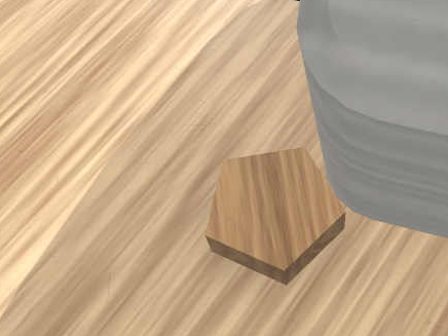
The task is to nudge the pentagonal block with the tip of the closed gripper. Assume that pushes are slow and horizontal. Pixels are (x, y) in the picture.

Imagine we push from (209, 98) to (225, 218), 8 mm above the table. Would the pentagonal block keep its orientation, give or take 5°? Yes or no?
No

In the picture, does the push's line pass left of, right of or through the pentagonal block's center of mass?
Left of it

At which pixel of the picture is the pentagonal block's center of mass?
(273, 212)

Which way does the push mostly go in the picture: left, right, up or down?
down
